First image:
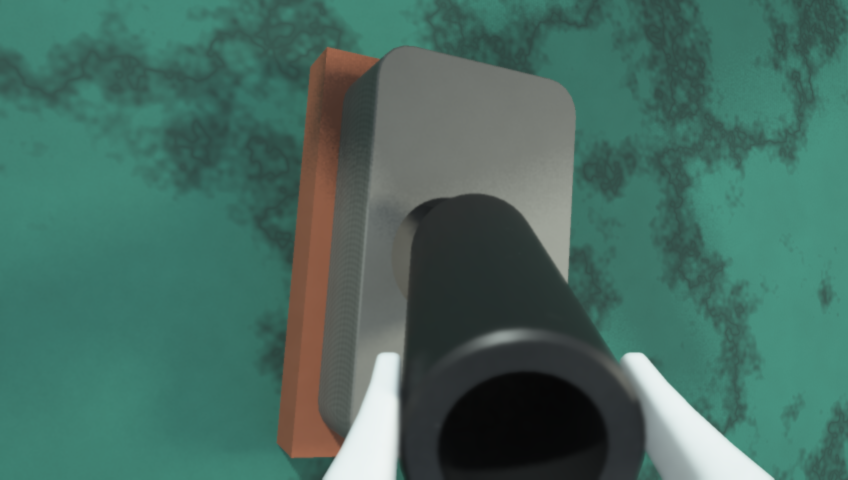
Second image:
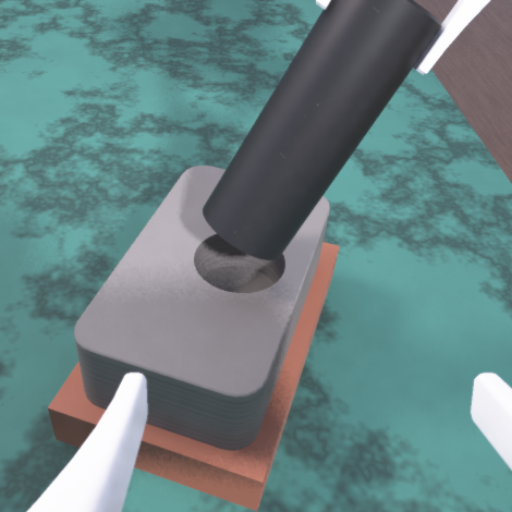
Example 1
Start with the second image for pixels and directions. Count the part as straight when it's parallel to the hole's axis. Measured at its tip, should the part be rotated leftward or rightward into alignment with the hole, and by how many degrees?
Rightward, 26°
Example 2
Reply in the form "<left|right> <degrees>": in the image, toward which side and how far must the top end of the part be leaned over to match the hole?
left 26
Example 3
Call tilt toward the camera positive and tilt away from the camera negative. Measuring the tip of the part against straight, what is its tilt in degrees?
+16°
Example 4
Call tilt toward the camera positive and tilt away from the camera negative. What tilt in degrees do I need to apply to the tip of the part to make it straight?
-16°
